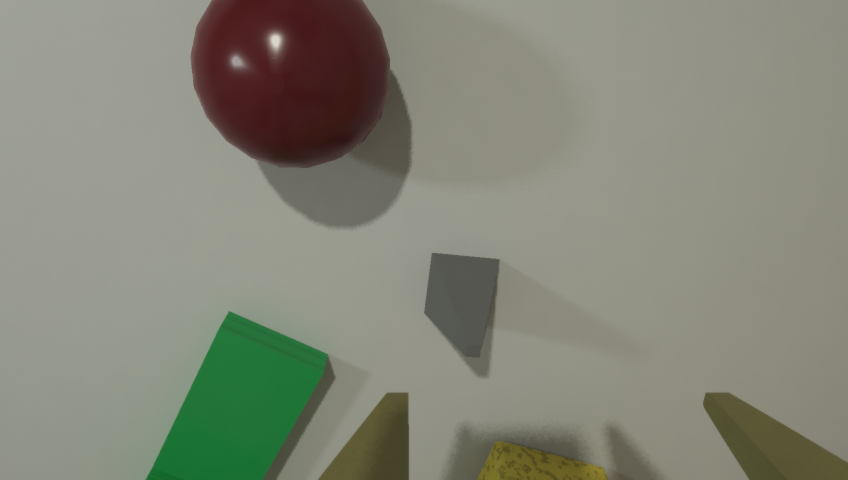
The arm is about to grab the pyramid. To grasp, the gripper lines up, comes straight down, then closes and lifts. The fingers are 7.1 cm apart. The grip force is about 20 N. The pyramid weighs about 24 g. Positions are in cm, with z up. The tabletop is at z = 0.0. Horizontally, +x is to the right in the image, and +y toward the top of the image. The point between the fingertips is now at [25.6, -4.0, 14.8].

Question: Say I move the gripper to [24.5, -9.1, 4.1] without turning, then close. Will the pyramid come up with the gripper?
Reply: Yes.

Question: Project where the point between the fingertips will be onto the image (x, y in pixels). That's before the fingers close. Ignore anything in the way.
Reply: [463, 339]

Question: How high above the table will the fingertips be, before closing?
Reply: 4.1 cm

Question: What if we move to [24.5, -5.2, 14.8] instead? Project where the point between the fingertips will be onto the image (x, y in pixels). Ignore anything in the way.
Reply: [508, 439]

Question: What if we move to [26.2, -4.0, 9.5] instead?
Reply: [535, 293]

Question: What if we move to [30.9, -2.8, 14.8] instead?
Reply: [788, 349]
